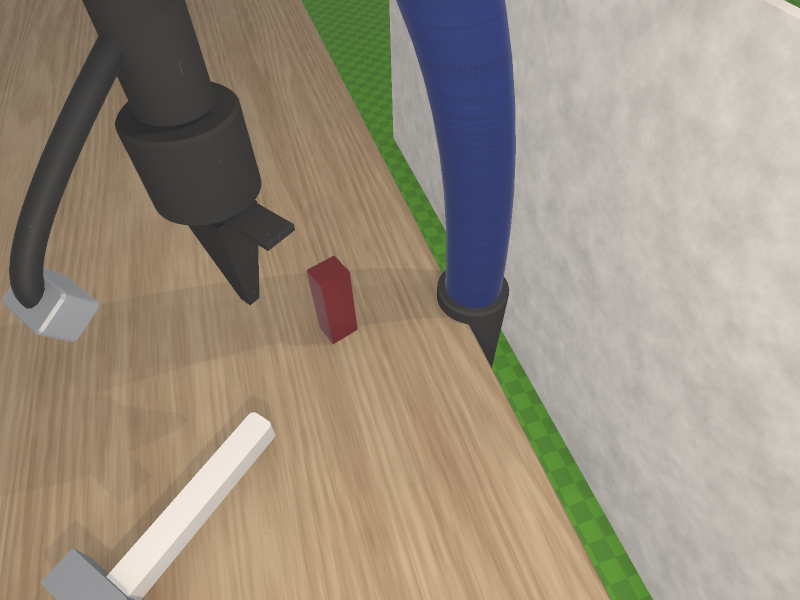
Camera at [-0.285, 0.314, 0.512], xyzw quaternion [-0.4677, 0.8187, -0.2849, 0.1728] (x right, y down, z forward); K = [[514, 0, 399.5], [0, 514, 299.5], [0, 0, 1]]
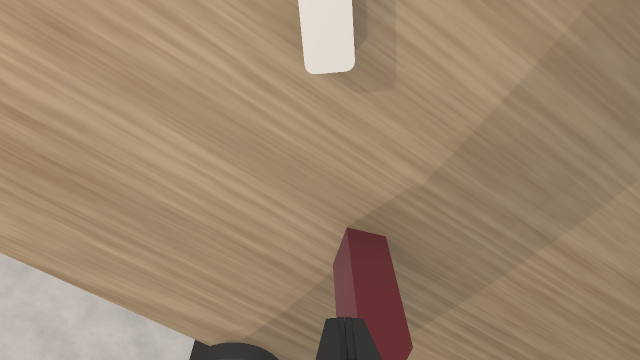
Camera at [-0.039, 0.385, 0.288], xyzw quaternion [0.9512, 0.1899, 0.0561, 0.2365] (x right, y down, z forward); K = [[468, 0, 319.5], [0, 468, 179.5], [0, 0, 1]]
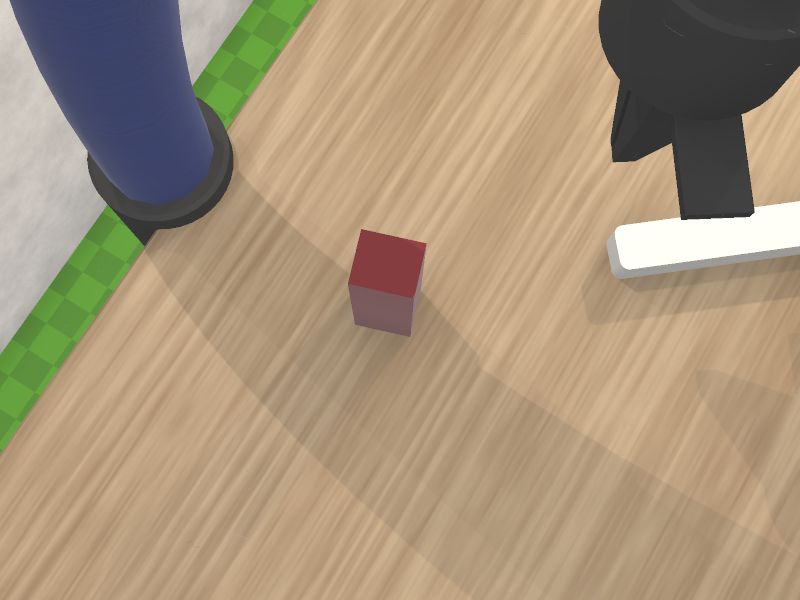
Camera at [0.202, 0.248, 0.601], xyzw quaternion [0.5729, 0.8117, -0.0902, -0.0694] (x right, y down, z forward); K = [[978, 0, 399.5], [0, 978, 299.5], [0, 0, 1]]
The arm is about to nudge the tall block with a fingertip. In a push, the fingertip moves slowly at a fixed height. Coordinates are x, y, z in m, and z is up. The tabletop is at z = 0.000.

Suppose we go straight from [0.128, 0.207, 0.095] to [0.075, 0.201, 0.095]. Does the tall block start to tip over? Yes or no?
Yes
